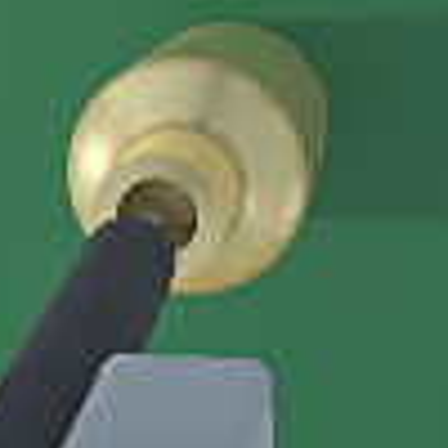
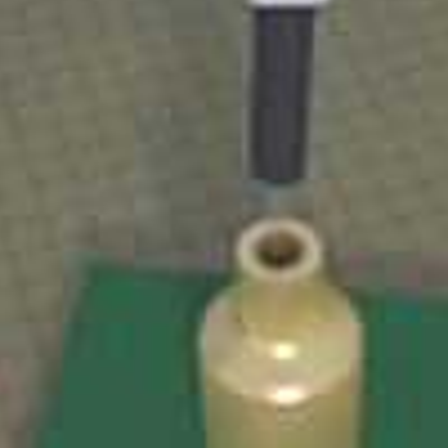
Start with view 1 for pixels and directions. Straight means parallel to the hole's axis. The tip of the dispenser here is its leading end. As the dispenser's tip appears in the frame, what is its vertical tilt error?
Tip tilted up
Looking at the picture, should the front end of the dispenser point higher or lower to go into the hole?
lower
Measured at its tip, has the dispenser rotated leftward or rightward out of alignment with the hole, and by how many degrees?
Leftward, 2°
